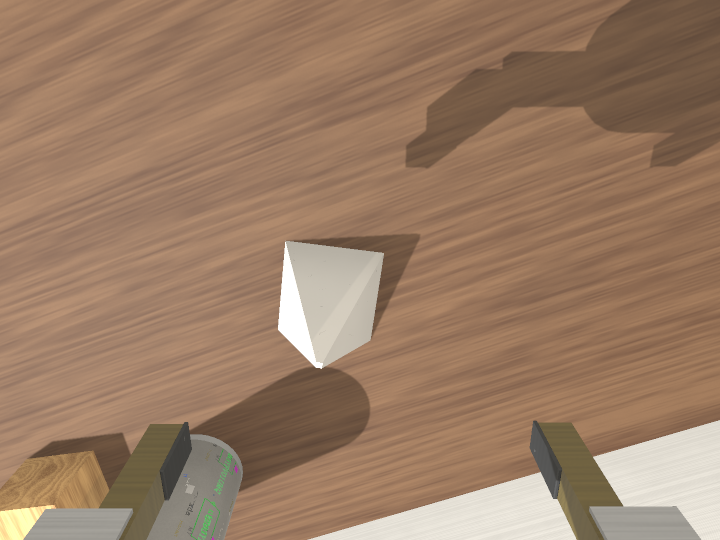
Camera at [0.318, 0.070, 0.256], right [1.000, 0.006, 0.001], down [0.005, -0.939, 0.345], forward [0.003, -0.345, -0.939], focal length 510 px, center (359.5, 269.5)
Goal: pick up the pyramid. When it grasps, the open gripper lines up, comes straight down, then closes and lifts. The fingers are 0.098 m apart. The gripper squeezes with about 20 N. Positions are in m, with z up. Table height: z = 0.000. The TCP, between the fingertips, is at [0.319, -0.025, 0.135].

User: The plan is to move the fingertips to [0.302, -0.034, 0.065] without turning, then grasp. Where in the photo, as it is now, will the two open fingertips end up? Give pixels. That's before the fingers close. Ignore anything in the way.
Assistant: [203, 345] and [436, 344]

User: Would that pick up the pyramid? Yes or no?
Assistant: Yes

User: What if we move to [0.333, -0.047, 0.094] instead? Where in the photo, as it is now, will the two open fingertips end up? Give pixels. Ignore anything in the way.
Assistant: [267, 413] and [527, 412]

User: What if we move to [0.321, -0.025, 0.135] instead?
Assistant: [199, 435] and [539, 434]
